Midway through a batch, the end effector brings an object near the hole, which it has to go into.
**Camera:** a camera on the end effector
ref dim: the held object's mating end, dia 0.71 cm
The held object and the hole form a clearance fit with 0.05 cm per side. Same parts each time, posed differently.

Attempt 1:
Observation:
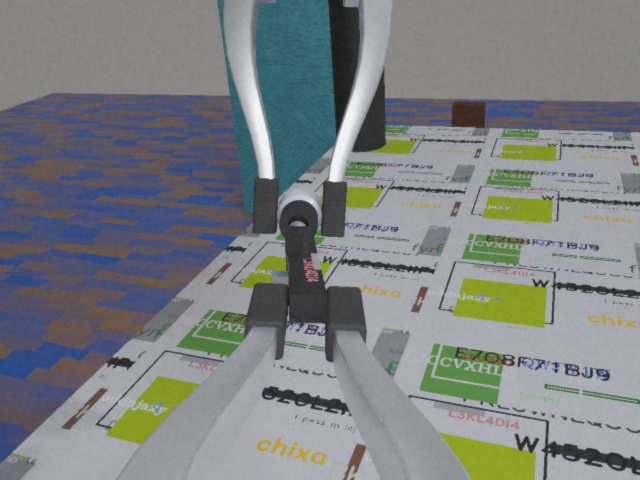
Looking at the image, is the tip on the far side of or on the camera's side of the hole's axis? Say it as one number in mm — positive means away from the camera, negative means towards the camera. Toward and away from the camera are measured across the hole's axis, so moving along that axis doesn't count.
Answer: -1
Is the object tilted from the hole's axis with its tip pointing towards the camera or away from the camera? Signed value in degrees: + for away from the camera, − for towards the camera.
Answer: 5
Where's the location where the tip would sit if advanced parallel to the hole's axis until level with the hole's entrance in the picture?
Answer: (298, 221)
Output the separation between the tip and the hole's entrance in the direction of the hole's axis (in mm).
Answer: 10 mm

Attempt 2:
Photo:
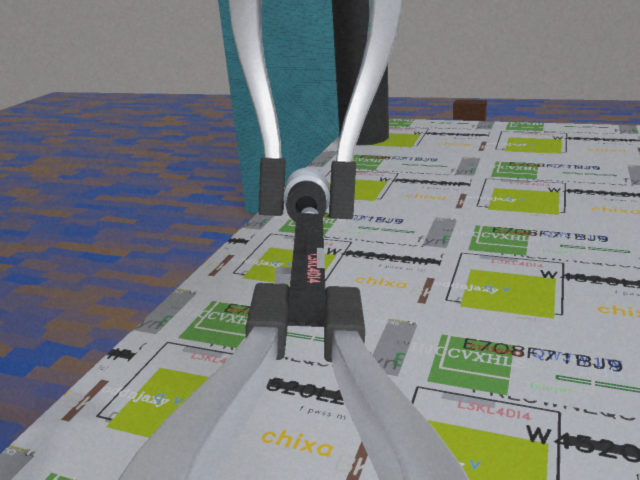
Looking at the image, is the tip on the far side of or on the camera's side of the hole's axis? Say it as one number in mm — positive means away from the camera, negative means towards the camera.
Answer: 2
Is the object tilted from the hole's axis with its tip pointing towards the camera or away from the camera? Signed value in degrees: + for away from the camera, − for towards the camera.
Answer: 0
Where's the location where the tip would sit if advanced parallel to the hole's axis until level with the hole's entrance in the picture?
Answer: (309, 212)
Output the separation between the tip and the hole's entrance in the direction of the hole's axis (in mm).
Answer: 4 mm

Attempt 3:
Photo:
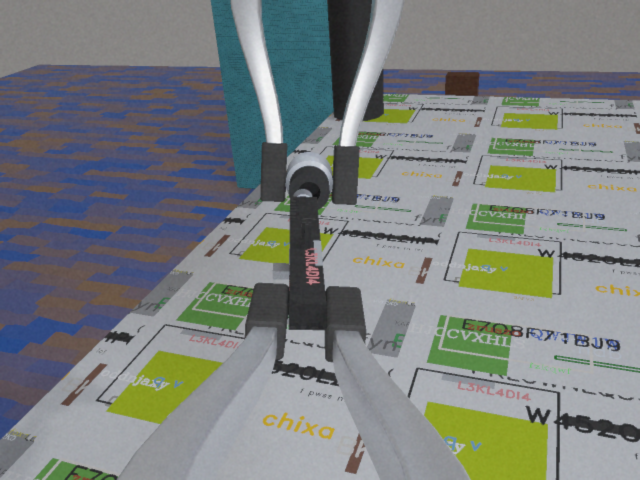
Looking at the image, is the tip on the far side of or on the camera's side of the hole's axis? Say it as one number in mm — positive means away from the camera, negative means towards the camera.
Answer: 1
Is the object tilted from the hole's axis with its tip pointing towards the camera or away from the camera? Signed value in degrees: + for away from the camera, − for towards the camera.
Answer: -4
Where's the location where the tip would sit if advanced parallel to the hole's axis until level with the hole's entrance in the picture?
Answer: (302, 194)
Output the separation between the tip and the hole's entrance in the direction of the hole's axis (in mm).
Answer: 3 mm

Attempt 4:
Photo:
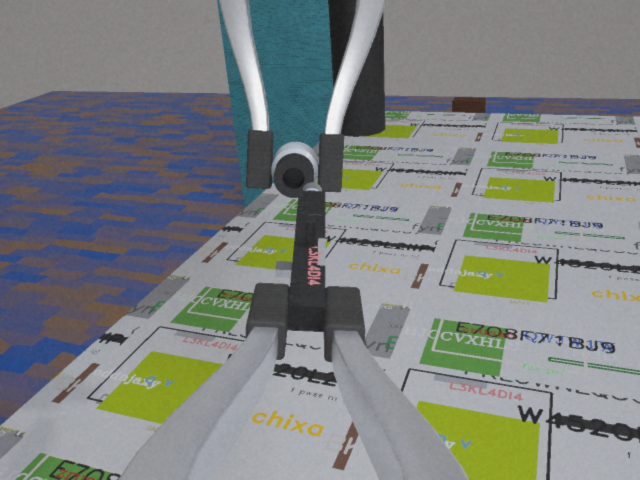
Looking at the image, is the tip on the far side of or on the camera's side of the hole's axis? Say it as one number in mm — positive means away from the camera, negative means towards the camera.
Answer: 2
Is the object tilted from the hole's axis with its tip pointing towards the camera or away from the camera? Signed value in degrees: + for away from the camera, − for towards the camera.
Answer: -9
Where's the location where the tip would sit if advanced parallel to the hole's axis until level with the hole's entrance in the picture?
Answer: (312, 185)
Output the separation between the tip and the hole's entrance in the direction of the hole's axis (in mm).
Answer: 8 mm

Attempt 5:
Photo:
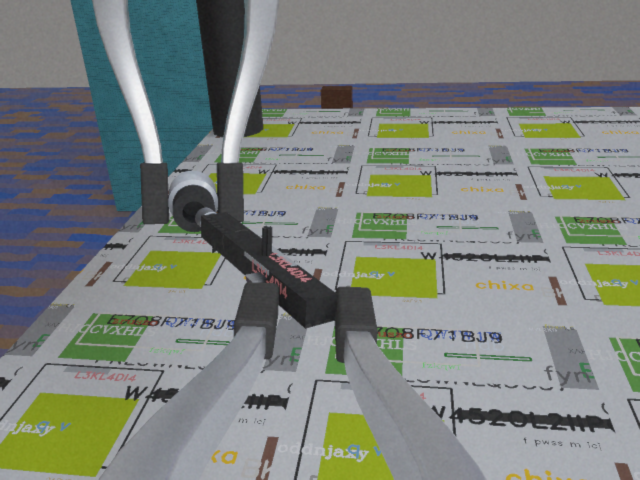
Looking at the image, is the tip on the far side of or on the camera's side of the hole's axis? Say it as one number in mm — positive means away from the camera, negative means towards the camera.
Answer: 1
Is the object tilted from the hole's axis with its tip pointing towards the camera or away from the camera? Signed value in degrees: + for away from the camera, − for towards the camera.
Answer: -2
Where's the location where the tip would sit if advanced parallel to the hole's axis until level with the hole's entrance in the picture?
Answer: (203, 213)
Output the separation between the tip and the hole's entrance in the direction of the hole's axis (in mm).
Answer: 4 mm

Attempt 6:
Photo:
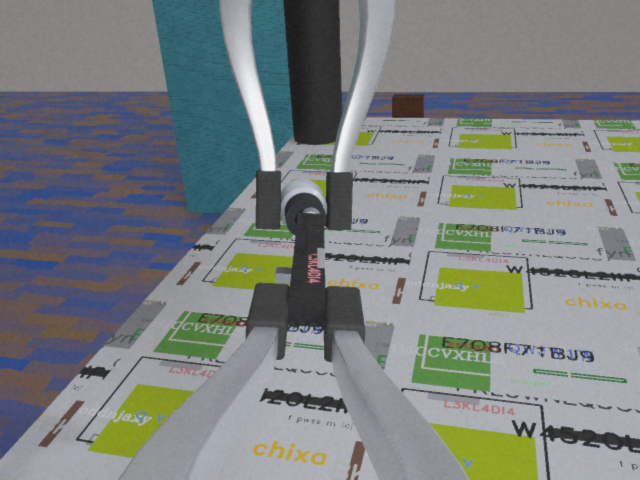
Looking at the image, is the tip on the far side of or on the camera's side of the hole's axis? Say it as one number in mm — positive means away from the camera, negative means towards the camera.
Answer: -1
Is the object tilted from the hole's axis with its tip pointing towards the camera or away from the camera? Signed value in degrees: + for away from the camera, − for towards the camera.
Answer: 2
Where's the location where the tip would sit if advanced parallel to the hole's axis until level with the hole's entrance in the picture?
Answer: (310, 216)
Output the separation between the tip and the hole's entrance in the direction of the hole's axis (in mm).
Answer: 1 mm

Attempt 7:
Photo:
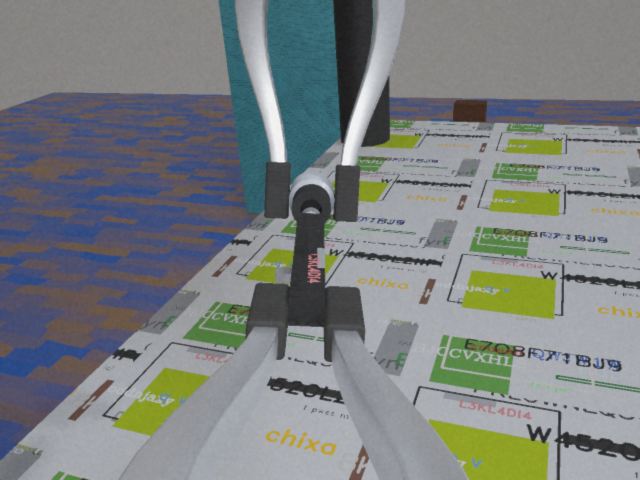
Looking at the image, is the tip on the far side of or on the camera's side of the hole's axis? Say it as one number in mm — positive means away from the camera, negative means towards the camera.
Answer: 0
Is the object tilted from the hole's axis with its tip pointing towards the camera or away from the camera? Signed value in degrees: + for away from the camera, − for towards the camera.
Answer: 0
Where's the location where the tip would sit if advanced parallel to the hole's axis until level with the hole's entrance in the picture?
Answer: (311, 209)
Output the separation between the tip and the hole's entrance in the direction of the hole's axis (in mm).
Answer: 8 mm
